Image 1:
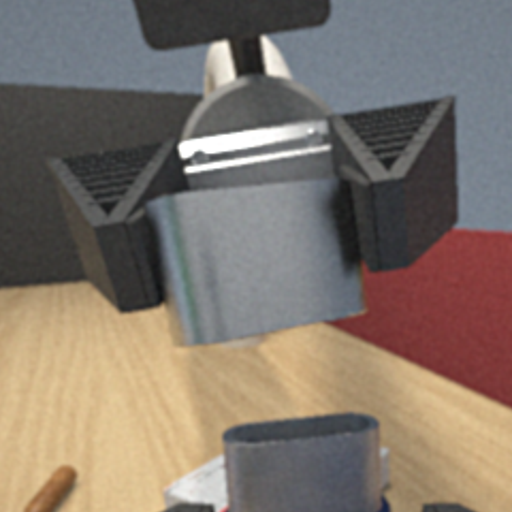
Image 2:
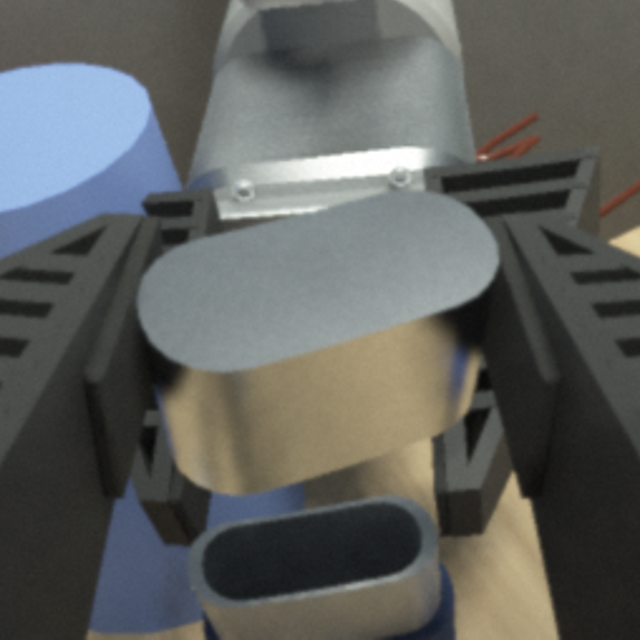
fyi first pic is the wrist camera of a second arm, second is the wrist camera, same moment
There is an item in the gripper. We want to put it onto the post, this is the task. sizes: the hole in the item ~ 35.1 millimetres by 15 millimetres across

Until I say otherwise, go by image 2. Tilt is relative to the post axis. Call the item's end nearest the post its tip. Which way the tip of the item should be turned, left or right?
It should be turned to the right.
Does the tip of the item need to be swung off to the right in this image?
Yes.
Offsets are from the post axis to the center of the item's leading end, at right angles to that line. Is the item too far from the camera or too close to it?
Too far from the camera, by 7 mm.
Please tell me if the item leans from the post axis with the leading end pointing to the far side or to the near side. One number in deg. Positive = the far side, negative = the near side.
4
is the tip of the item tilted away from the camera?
yes
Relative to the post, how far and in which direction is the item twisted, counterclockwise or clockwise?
It's twisted 12° counterclockwise.
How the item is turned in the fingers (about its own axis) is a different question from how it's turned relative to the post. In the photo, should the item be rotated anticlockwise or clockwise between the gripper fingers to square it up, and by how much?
It should be rotated 21° clockwise between the fingers.
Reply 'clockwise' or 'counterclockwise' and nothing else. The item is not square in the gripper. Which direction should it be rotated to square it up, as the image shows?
clockwise
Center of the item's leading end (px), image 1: (274, 326)
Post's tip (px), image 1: (301, 427)
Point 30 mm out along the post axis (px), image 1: (294, 290)
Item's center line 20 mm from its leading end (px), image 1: (256, 222)
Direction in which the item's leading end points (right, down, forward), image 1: [0.16, 0.98, 0.16]
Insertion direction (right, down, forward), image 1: [0.04, 0.98, 0.20]
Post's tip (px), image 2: (311, 551)
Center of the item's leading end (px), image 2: (322, 407)
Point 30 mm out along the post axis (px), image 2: (278, 431)
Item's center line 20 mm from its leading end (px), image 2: (322, 304)
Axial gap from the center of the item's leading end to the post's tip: 24 mm
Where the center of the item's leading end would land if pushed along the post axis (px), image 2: (341, 503)
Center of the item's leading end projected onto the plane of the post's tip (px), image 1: (281, 442)
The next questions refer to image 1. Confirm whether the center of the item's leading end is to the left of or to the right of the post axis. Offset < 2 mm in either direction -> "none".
Left
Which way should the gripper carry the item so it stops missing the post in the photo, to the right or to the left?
It should carry it to the right.
